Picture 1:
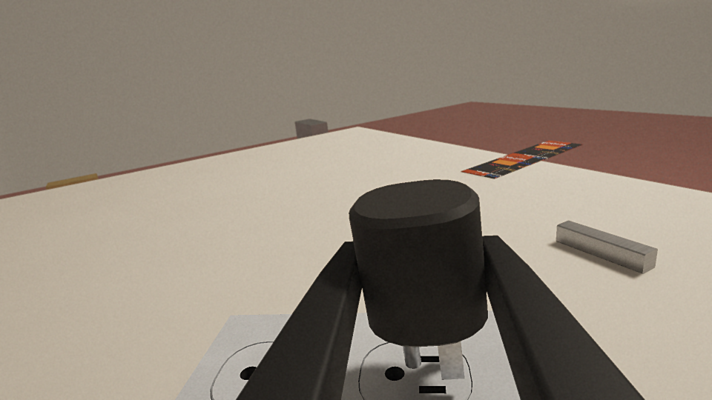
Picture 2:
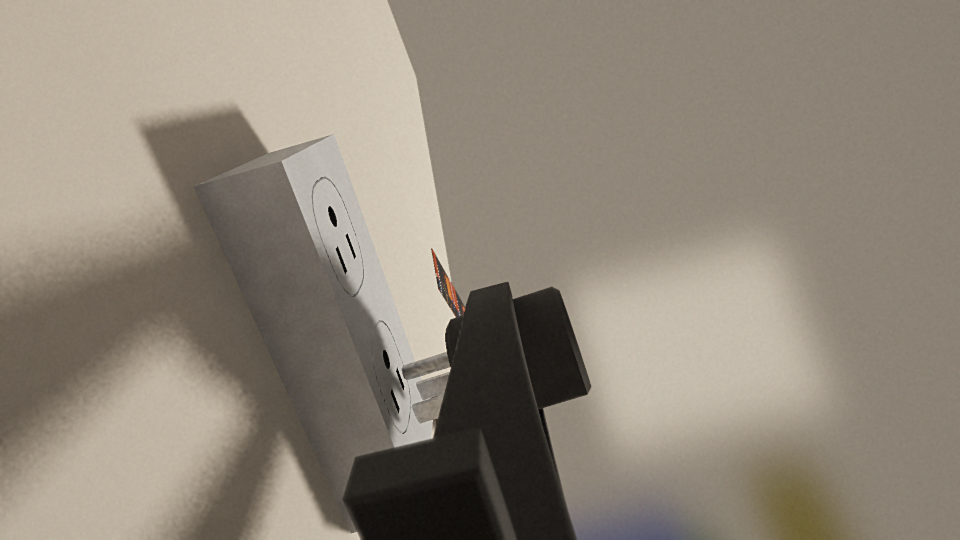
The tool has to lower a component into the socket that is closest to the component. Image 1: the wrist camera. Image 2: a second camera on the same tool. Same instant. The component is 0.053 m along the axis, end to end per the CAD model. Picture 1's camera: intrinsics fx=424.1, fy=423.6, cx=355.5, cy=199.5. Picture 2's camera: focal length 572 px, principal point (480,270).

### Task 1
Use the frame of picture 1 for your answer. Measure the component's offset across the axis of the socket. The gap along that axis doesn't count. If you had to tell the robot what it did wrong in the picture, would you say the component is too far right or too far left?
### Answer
I'd say it's too far right.

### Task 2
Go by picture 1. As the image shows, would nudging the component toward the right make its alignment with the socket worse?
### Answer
Yes

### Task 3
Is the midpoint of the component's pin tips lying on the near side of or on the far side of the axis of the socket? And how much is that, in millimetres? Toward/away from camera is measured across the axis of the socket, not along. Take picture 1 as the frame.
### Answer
0.4 mm to the near side

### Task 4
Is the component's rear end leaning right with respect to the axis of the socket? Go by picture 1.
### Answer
No

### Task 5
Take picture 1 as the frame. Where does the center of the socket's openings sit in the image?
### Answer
(414,373)

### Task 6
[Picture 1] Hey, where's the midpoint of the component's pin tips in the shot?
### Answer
(433,363)

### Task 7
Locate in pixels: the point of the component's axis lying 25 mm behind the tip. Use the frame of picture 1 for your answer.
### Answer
(423,290)

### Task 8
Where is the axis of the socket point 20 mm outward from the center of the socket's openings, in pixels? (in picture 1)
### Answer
(410,317)

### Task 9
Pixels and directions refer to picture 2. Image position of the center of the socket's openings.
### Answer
(392,375)

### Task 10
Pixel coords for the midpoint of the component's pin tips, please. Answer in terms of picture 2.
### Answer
(411,389)

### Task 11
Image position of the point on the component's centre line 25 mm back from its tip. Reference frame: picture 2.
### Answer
(487,365)

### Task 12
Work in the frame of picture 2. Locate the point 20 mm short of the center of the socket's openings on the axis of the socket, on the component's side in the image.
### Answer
(455,359)

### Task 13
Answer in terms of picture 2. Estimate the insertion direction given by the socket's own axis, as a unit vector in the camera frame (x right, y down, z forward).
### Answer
[-0.96, 0.25, 0.08]

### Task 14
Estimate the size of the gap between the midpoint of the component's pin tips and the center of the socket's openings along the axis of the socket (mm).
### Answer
4.1

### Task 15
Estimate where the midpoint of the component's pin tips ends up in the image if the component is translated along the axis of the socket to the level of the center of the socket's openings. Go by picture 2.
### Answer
(398,392)

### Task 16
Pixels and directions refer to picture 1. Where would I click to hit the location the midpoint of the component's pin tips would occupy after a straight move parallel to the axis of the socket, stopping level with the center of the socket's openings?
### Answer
(433,374)
